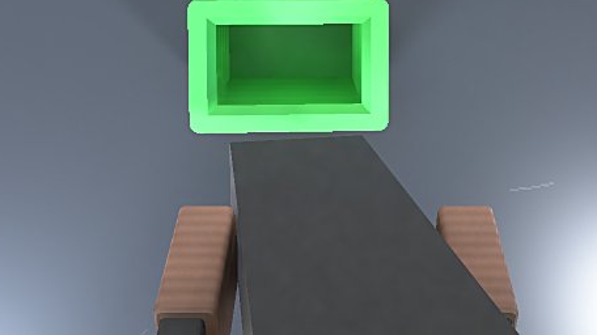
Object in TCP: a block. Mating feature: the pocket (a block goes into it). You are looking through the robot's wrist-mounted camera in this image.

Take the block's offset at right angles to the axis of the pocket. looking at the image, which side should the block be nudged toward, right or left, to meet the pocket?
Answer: left
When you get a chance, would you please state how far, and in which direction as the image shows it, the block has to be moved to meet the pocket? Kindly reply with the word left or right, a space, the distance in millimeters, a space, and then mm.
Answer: left 1.7 mm
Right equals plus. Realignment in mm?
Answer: -1.7 mm
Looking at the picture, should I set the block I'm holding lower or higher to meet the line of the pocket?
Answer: higher
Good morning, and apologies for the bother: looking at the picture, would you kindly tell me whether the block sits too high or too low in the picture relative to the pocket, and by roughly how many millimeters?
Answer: Too low, by 18.6 mm
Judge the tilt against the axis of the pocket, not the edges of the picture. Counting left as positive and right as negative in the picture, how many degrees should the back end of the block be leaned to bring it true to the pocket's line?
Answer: 7°
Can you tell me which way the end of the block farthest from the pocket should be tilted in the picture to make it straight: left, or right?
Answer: Left
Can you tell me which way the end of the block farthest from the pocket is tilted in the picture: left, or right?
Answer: Right
